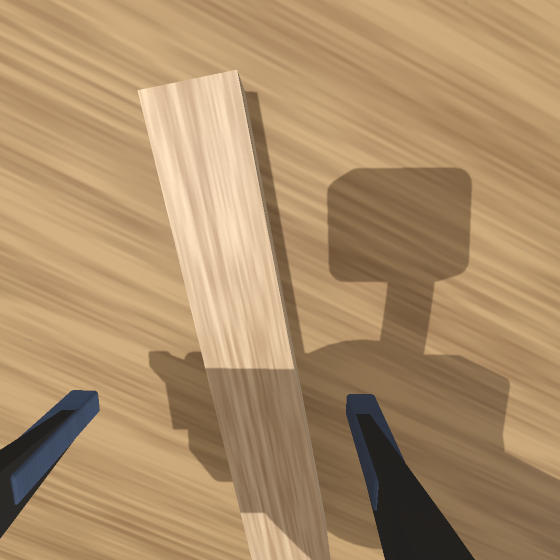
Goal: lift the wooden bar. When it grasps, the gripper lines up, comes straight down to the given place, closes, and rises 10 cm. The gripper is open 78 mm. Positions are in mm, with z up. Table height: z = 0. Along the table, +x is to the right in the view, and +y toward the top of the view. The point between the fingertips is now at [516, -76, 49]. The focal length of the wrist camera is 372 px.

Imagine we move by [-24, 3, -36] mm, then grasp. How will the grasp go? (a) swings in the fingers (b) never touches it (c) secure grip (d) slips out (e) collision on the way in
e

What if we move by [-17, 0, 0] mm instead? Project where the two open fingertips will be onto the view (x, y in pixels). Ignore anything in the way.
[47, 400] and [292, 404]

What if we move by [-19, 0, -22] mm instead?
[76, 369] and [284, 372]

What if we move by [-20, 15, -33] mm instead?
[85, 322] and [282, 324]

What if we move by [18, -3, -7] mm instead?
[163, 399] and [397, 403]

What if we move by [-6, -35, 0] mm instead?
[92, 494] and [324, 498]

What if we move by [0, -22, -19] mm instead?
[129, 426] and [335, 429]
